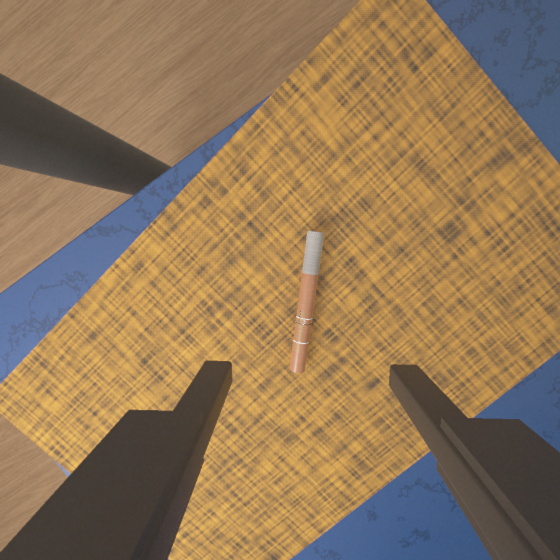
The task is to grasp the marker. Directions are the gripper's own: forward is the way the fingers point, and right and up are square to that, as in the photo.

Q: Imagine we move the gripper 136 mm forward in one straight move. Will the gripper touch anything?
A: No

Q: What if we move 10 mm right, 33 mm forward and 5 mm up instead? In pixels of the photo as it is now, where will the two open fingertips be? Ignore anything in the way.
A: (261, 336) and (388, 338)

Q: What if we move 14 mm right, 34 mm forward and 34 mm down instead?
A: (268, 398) and (389, 401)

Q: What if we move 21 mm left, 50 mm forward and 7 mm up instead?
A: (213, 322) and (327, 324)

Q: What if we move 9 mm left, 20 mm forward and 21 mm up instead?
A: (221, 315) and (359, 317)
